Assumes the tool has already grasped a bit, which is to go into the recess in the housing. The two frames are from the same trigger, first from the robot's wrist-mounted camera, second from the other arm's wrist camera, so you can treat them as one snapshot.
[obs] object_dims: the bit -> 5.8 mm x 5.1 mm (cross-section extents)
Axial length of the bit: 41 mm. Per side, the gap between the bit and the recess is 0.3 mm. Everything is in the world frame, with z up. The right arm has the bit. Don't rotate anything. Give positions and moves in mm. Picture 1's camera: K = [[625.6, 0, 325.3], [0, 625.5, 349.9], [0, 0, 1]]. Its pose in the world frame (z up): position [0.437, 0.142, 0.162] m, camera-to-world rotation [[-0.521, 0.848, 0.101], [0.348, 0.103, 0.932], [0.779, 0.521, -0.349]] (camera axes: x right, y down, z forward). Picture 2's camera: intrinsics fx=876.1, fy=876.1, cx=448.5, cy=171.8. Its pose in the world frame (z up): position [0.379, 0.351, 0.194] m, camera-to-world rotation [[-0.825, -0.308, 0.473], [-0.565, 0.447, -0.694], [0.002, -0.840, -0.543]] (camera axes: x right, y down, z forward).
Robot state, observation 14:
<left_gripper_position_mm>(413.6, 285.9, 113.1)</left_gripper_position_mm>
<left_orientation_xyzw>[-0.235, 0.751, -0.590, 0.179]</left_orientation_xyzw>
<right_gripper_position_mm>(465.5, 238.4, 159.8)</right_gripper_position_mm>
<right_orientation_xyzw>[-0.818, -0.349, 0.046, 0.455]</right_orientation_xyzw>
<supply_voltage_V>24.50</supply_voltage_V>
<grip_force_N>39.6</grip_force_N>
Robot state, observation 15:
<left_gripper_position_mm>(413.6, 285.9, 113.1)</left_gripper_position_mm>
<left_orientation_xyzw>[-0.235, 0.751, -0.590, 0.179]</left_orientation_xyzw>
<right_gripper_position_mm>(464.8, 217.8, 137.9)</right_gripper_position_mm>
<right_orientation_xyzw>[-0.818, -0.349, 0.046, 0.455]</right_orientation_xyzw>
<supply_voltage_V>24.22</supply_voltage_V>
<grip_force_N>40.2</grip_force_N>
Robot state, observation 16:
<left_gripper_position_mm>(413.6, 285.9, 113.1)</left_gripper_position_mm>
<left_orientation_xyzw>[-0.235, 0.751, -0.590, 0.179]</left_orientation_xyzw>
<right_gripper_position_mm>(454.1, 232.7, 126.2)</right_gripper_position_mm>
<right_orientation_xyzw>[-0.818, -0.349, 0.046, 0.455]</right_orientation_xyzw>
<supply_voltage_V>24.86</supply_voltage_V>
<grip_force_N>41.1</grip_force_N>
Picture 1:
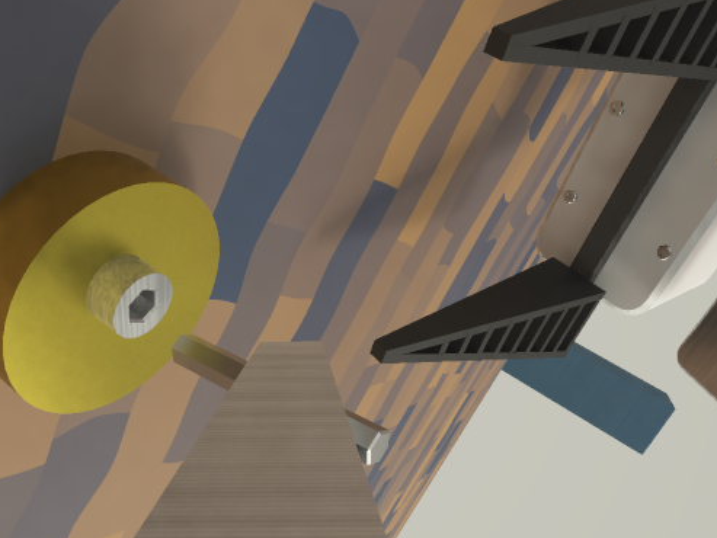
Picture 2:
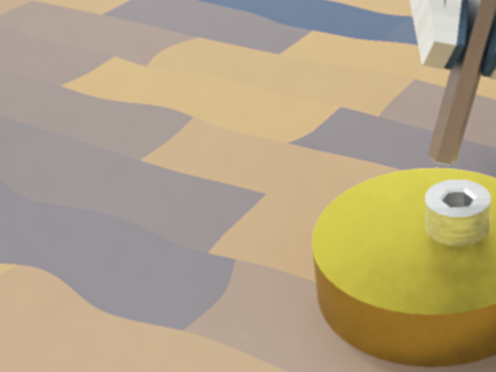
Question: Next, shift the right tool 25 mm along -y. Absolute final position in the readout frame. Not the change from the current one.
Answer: (454.1, 207.7, 126.2)
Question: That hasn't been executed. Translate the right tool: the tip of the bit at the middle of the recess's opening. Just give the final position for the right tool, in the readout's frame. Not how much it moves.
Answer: (451.7, 230.5, 116.7)
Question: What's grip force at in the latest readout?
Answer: 41.1 N
